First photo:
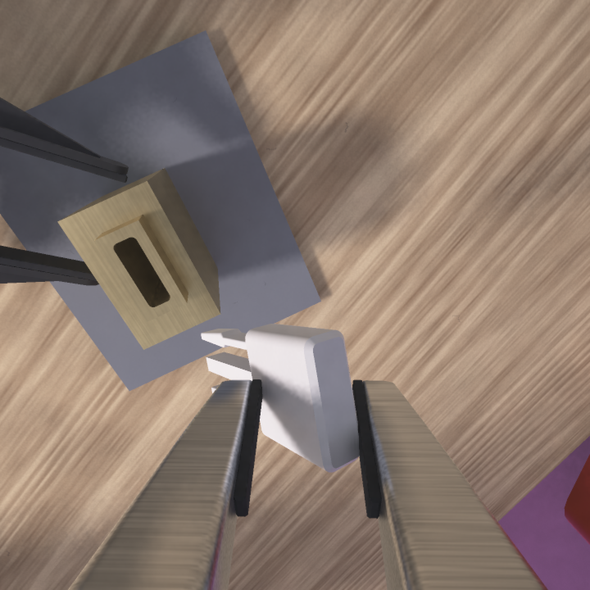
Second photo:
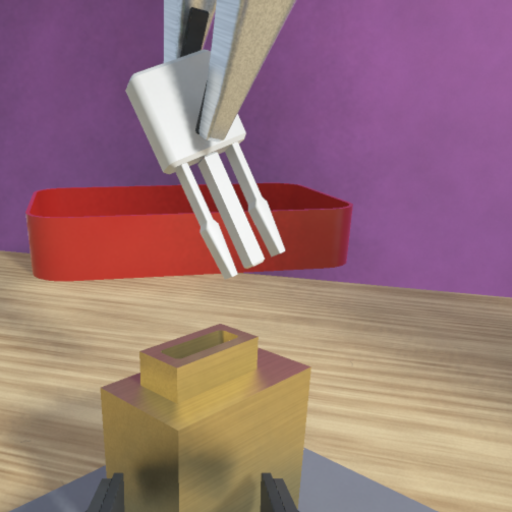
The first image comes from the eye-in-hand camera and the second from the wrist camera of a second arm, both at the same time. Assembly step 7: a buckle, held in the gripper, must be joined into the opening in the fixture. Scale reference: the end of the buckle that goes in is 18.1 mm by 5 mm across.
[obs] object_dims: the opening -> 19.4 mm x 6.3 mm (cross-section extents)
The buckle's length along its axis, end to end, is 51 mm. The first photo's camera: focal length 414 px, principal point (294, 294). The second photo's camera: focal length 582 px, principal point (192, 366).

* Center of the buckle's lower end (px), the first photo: (215, 360)
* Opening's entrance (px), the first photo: (142, 273)
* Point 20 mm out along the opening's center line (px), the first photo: (129, 301)
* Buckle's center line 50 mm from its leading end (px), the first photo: (332, 400)
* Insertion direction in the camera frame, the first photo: [-0.19, -0.35, 0.92]
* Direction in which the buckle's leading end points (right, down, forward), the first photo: [-0.54, 0.01, 0.84]
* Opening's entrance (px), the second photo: (200, 343)
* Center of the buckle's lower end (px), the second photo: (255, 265)
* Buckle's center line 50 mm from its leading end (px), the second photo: (169, 72)
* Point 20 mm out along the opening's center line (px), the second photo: (201, 254)
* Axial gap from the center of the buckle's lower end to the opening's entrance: 11.6 mm
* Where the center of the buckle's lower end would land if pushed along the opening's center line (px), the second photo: (253, 309)
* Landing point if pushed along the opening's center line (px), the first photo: (215, 340)
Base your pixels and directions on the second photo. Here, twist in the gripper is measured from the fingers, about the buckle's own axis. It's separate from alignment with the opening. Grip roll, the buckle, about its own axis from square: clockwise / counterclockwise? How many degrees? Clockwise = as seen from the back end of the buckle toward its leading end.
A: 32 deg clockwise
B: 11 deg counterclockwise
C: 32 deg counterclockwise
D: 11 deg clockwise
B
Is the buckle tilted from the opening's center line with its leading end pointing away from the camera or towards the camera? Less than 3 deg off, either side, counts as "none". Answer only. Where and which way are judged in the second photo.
Towards
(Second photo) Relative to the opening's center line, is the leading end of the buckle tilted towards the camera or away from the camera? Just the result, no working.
Towards
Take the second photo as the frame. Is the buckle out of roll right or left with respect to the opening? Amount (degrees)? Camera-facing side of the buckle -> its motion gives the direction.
Left, 20 deg
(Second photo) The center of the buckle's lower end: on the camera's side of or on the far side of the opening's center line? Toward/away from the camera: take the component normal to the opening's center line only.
Far side
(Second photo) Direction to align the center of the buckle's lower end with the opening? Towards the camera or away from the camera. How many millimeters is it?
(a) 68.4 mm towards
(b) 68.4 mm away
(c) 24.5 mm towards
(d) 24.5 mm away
c
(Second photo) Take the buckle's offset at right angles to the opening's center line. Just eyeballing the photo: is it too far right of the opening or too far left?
It's too far right.
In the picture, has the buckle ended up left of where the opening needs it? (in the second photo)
No
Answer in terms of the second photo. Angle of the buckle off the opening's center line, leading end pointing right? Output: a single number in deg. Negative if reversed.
26
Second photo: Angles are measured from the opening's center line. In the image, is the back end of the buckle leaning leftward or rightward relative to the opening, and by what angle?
Leftward, 26°
